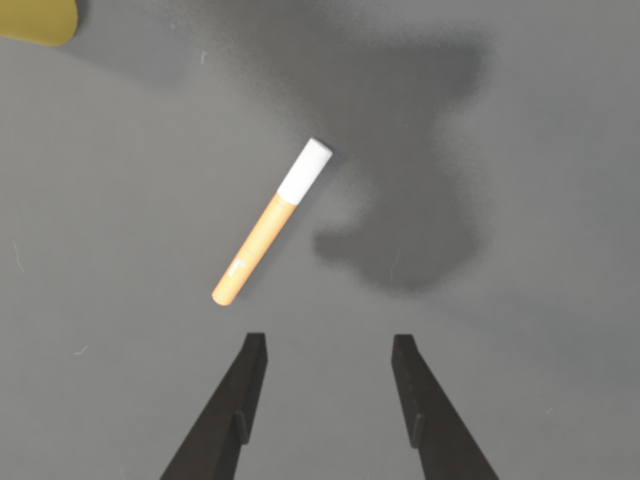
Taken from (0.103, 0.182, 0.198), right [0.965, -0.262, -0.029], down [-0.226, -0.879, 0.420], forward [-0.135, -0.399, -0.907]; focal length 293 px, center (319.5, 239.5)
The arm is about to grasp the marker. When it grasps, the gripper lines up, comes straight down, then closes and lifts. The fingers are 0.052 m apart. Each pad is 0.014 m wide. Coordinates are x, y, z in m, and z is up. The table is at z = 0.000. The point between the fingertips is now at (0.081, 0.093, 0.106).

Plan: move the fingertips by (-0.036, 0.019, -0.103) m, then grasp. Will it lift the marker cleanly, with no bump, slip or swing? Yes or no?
Yes

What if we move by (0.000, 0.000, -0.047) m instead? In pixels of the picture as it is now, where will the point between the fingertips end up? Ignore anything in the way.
(329, 284)

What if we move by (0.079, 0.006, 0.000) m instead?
(532, 299)

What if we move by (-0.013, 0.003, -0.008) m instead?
(299, 335)

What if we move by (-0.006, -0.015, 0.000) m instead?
(324, 375)

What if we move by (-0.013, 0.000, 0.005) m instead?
(297, 363)

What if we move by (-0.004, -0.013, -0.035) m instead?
(327, 318)

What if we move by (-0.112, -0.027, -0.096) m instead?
(201, 306)

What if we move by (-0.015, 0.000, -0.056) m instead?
(304, 281)
